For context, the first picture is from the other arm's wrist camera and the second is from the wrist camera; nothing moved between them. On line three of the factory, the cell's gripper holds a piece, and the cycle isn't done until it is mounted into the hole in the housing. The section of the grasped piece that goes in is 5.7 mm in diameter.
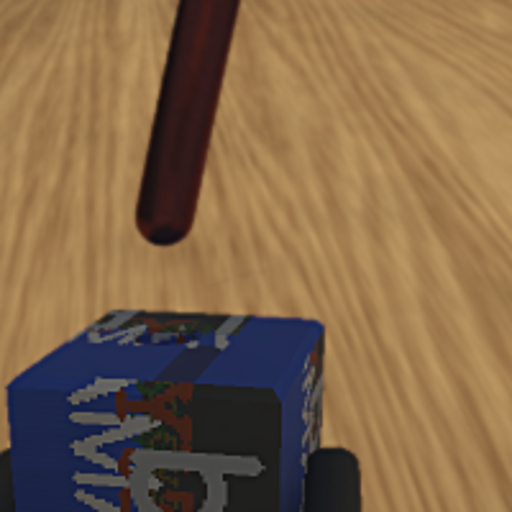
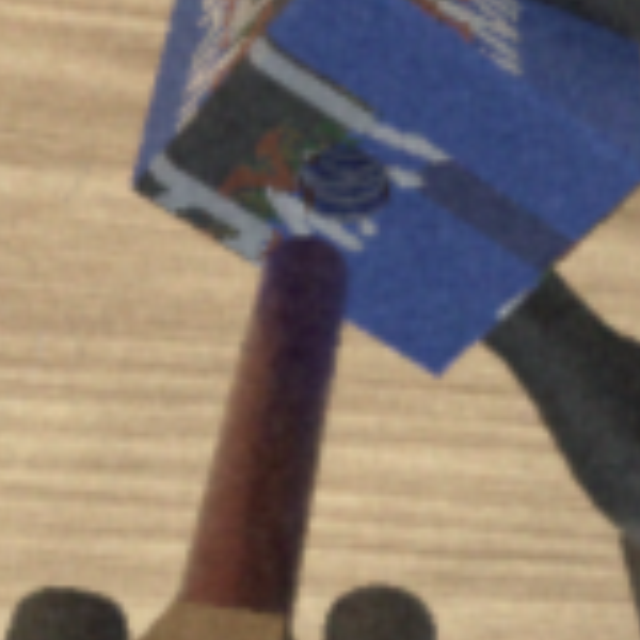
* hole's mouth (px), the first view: x=165, y=335
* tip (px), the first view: x=158, y=245
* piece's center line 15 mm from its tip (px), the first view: x=190, y=88
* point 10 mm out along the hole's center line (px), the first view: x=164, y=229
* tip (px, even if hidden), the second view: x=308, y=261
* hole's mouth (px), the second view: x=343, y=189
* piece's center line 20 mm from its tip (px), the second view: x=276, y=410
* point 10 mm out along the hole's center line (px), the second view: x=334, y=280
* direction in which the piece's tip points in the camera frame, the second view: [0.04, -0.59, 0.81]
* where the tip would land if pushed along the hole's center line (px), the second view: x=317, y=187
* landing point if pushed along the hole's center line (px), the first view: x=159, y=331
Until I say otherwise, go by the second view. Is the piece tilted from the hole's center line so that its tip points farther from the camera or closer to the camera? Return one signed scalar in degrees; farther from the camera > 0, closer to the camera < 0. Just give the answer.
12
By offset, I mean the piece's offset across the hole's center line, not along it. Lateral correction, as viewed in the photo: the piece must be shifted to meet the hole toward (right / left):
Right
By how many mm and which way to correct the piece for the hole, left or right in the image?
1.7 mm right
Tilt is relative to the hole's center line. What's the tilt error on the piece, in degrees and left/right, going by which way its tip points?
2° right
